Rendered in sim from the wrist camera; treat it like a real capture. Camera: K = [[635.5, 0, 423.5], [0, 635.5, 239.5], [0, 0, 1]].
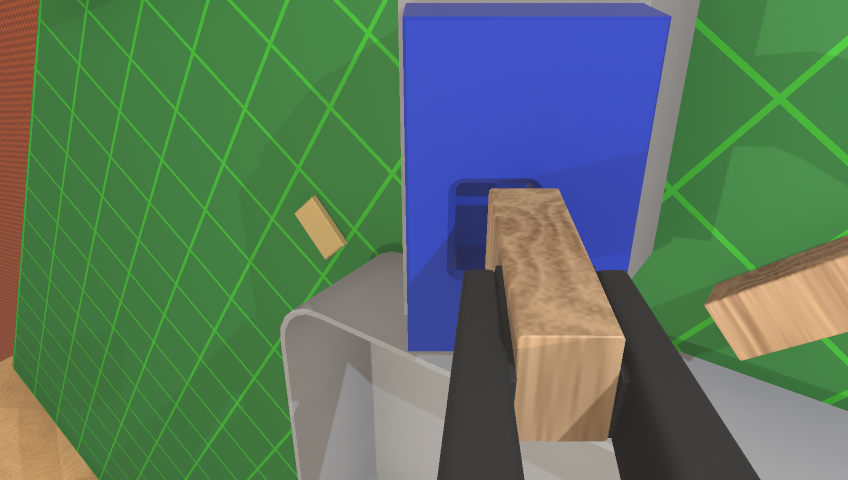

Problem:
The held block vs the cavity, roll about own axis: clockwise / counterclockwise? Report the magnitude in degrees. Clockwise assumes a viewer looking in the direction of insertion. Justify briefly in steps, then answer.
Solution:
Across its tip, its midline runs from (486, 230) to (555, 230)
Matched to the cavity, that would run from (486, 230) to (555, 230)
So it's rolled about 0°
Final answer: 0 degrees
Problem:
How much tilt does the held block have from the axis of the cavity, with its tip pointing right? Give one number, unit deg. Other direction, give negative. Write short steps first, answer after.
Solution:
Tip at (521, 230)
50 mm back along its center line: (561, 378)
If it were straight, that would be at (561, 378)
The difference has a component of 0.0 px left
At about 6.64 px/mm, that's 0.0 / 6.64 = 0.0 mm
Its back end leans asin(0.0 / 50) = 0° that way
Final answer: 0
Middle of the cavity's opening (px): (493, 231)
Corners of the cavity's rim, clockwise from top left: (456, 185), (536, 185), (528, 274), (454, 274)
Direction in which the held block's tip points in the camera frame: [0.01, -0.47, 0.88]
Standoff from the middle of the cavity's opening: 1.3 mm
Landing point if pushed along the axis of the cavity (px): (520, 227)
